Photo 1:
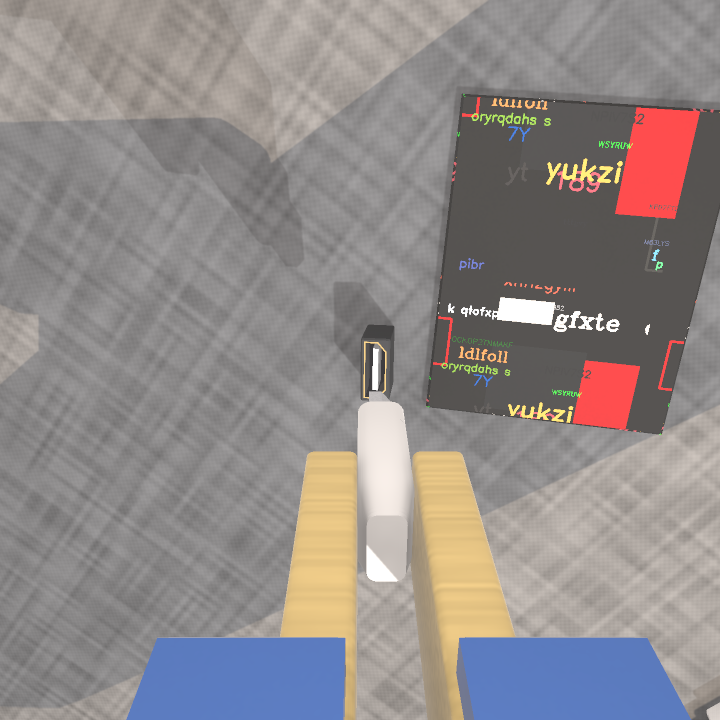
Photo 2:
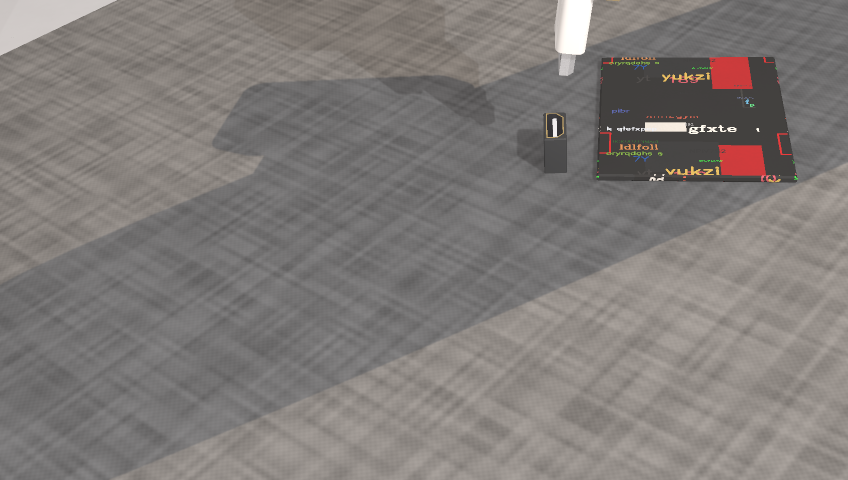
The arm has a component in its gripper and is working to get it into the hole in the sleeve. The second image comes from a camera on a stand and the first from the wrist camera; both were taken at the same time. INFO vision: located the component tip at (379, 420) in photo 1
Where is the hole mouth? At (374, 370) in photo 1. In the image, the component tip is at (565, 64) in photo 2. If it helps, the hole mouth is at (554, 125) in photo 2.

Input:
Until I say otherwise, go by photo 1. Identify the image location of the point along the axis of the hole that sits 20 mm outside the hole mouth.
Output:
(364, 400)
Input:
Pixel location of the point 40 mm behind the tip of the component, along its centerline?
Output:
(386, 542)
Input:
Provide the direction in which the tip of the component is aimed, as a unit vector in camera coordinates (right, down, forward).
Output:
[0.00, -0.39, 0.92]
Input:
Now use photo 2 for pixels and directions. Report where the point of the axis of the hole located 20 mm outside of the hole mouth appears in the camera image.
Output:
(554, 71)
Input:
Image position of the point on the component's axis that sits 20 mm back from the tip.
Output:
(574, 8)
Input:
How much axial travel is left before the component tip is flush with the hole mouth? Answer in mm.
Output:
24.0 mm
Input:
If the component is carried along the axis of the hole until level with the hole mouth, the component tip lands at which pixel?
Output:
(566, 129)
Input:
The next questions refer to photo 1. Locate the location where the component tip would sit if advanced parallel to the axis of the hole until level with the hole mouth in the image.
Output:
(388, 381)
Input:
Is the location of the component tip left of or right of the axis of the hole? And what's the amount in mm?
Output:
Right, 4.2 mm
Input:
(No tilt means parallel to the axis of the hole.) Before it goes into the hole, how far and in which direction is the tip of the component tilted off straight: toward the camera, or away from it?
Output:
2.3° toward the camera
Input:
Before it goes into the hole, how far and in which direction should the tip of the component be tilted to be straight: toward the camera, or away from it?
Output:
2.3° away from the camera
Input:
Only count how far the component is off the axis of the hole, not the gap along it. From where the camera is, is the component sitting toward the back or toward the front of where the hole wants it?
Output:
back
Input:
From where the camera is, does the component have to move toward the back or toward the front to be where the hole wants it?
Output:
front
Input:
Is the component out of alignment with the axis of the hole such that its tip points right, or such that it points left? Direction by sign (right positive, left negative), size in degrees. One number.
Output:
-8.6
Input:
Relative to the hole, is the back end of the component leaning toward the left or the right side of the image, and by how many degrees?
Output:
Toward the right side, 8.6 degrees
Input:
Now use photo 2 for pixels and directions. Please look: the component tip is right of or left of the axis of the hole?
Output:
Right
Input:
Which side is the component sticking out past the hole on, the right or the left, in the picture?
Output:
right
